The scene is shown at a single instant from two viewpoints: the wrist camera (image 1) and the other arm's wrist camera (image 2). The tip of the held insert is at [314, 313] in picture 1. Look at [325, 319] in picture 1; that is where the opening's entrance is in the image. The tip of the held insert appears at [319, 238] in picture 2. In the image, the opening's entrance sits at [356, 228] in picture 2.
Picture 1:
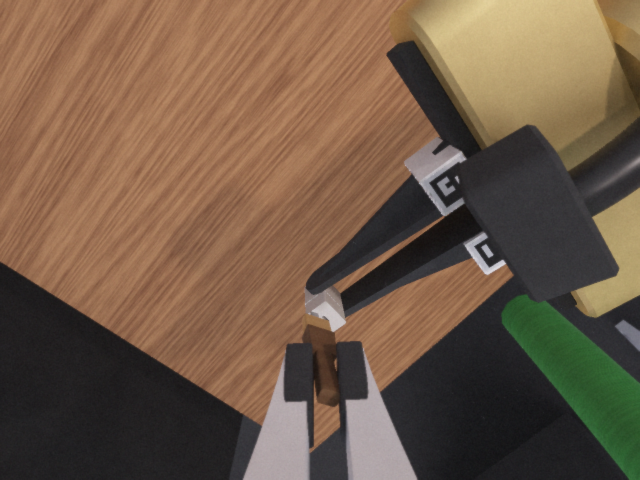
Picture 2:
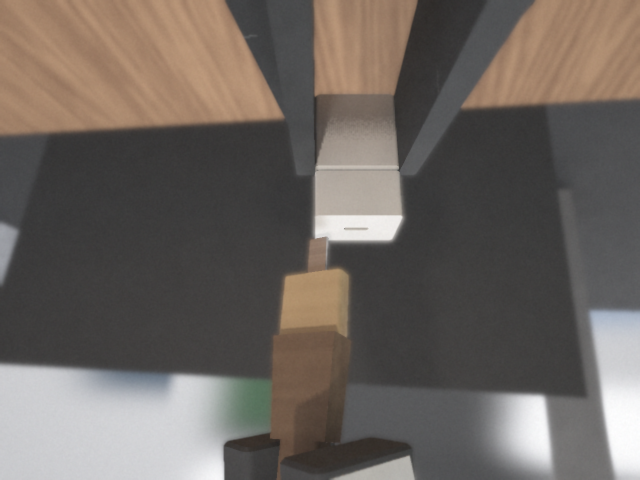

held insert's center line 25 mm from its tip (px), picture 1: [320, 347]
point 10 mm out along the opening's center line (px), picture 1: [327, 334]
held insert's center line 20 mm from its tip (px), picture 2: [311, 357]
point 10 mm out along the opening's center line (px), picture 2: [358, 286]
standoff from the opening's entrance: 1.3 mm
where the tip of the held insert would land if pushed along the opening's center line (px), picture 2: [319, 231]
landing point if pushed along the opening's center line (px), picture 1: [314, 311]
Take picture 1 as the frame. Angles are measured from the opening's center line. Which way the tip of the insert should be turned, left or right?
It should be turned to the right.
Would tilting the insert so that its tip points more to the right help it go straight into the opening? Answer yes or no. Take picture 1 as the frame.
yes
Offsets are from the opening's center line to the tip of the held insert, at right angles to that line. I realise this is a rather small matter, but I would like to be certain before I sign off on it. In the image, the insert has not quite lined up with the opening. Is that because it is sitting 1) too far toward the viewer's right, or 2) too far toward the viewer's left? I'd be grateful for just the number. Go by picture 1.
2
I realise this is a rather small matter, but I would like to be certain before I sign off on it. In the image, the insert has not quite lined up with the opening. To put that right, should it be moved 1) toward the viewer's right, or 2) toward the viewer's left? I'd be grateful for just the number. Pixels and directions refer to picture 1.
1
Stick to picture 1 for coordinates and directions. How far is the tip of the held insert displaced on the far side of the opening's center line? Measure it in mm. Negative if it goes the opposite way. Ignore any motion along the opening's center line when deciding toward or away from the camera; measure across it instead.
-4.5
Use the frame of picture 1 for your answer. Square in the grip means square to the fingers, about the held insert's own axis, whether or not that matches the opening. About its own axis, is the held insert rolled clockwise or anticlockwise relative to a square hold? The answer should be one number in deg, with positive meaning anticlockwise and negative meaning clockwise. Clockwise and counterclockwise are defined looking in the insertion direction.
-24
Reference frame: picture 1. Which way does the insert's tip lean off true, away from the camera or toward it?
Away
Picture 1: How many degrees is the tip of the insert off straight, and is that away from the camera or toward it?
6°, away from the camera
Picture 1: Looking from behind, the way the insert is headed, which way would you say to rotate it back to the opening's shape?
Clockwise.
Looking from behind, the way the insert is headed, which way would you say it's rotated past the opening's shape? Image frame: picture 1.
Counterclockwise.
